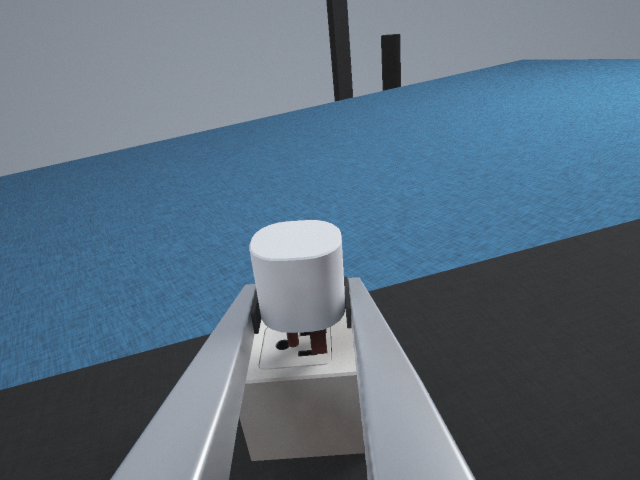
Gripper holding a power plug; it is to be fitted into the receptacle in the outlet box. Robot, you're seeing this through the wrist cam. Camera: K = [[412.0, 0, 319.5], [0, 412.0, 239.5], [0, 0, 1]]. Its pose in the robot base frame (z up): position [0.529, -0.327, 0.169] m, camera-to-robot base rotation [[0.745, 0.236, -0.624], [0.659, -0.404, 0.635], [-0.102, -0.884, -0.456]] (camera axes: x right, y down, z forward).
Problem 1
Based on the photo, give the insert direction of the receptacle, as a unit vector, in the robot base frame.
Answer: [0.00, 0.00, -1.00]
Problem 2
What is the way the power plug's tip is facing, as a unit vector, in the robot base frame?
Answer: [-0.02, -0.02, -1.00]
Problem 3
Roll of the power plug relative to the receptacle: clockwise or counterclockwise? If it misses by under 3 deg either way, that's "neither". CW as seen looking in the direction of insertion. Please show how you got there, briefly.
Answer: Across its tip, its midline runs from [288, 344] to [326, 342]
Matched to the receptacle, that would run from [288, 344] to [326, 342]
So it's rolled about 0°
So: neither
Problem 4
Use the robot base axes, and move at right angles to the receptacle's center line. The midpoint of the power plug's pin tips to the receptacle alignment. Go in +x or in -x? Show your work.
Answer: Move right ≈ -4.7 mm, along [0.64, 0.76, 0.00]
Move away from the camera ≈ 4.9 mm, along [-0.76, 0.64, 0.00]
x: -4.7 × 0.64 + 4.9 × -0.76 = -6.7 mm
So: -x
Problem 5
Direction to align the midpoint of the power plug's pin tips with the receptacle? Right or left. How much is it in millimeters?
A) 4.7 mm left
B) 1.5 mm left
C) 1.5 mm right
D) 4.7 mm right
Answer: A
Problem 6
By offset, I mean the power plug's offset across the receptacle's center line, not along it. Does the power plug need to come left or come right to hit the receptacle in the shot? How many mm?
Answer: Left, 4.7 mm
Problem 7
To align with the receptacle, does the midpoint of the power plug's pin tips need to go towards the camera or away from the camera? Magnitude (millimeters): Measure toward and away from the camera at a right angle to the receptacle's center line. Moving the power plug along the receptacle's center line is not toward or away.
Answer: 4.9 mm away
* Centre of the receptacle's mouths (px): [296, 343]
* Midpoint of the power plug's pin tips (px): [307, 343]
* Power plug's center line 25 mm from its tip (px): [302, 294]
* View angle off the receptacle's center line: 49 deg
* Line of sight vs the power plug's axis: 49 deg
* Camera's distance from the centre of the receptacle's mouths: 18.5 cm
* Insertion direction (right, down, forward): [0.10, 0.88, 0.46]
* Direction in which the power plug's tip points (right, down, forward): [0.07, 0.89, 0.46]
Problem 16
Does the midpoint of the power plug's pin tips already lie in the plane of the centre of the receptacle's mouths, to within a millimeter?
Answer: No
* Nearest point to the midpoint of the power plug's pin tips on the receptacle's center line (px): [295, 337]
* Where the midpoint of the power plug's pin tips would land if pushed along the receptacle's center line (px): [308, 349]
